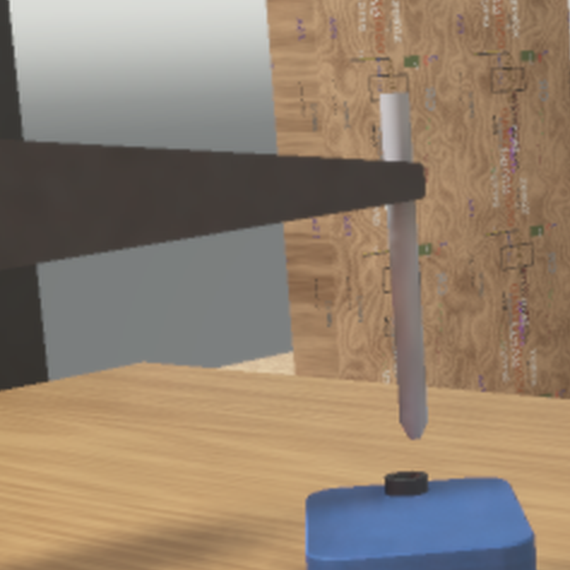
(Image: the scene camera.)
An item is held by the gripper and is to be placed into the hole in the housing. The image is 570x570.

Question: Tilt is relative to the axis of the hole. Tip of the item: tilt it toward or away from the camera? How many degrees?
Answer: Away, 3°
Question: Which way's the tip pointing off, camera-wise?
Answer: Toward the camera.
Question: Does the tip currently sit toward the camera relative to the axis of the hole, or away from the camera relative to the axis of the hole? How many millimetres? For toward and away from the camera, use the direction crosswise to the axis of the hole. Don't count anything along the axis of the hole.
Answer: Hard to tell from this view: somewhere between 3 mm toward and 8 mm away. A closer look or another angle would help.
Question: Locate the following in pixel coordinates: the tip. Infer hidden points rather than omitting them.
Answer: (415, 438)
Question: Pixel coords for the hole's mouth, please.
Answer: (405, 475)
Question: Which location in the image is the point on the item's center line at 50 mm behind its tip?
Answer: (401, 211)
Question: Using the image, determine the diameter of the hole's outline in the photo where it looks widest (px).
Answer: 30 px
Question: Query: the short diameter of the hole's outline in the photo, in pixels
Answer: 6 px
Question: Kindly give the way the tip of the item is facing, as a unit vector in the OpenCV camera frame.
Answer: [0.05, 0.99, 0.15]
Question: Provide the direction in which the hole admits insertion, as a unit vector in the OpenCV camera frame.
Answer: [0.05, 0.98, 0.20]
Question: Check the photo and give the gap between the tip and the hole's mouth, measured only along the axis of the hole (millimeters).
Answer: 8 mm
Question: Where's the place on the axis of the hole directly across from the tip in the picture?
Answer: (403, 439)
